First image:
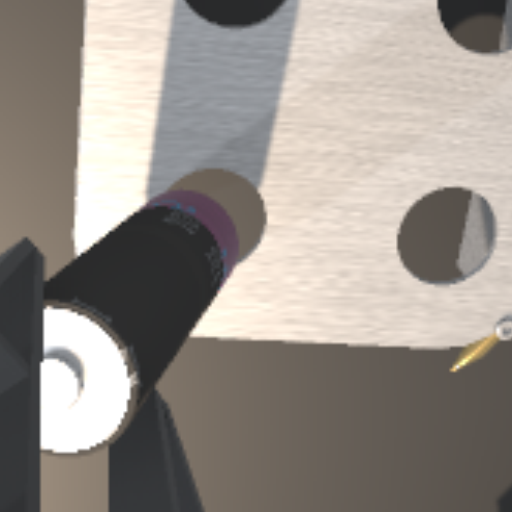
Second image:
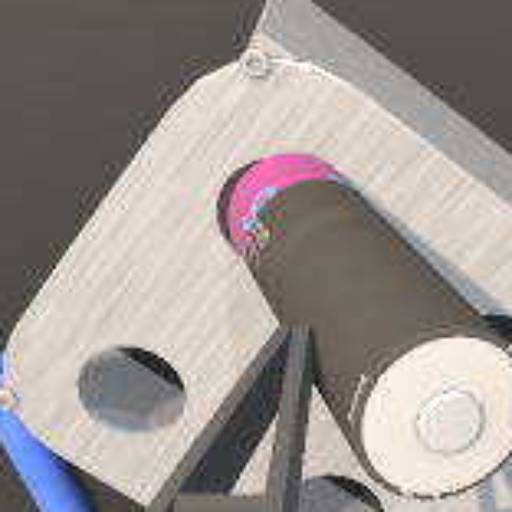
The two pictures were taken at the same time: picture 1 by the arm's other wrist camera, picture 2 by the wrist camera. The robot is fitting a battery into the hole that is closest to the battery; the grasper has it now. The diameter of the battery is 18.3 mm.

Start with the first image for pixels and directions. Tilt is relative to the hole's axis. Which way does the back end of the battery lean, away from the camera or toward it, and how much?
Toward the camera, 14 degrees.

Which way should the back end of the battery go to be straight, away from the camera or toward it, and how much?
Away from the camera, 14 degrees.

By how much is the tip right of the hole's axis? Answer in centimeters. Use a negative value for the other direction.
-0.5

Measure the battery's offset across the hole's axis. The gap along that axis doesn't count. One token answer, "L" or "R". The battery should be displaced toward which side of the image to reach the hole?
R

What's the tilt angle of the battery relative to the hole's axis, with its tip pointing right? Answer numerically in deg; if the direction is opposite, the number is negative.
14

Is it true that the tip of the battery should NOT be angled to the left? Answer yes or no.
no
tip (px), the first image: (184, 244)
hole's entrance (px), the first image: (211, 221)
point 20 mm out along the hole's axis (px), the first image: (224, 272)
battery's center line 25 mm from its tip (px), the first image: (146, 284)
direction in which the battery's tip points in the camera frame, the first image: [0.31, -0.31, 0.90]
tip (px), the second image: (289, 212)
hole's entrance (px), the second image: (277, 215)
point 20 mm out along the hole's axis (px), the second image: (263, 280)
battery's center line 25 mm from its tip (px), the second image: (334, 271)
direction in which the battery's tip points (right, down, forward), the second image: [-0.32, -0.42, 0.85]
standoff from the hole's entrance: 0.9 cm
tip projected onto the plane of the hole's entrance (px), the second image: (294, 187)
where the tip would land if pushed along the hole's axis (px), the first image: (180, 223)

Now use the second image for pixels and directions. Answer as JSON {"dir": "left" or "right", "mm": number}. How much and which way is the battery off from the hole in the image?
{"dir": "right", "mm": 2}

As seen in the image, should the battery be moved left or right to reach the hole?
Left

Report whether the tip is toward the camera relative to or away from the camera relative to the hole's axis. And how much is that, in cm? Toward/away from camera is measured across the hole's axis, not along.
0.5 cm toward

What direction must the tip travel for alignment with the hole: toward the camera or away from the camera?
away

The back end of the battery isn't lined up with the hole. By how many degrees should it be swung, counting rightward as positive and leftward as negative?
-16°
